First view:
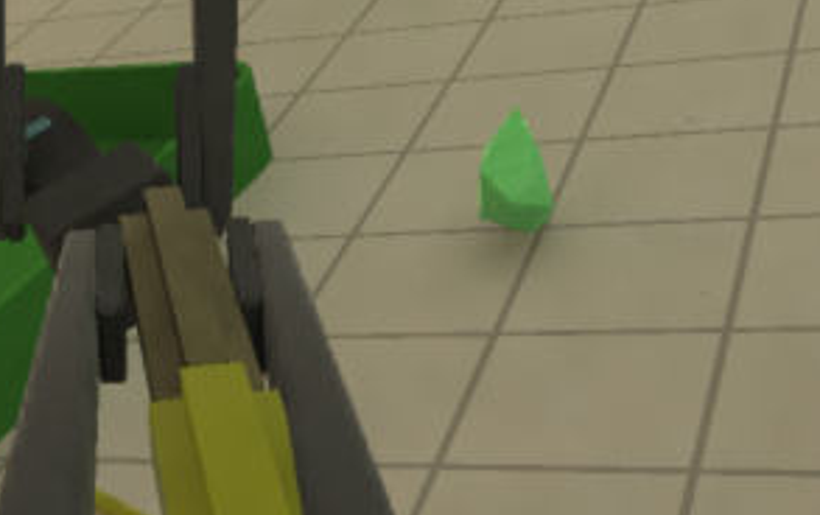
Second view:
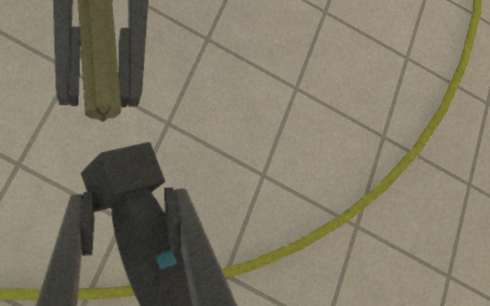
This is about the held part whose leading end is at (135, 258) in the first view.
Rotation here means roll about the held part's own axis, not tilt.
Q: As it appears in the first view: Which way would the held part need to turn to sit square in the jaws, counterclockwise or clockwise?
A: clockwise

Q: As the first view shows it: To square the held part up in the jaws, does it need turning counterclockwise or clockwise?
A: clockwise

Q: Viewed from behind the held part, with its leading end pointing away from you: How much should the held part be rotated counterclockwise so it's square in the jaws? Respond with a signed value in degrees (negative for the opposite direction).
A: 25.4
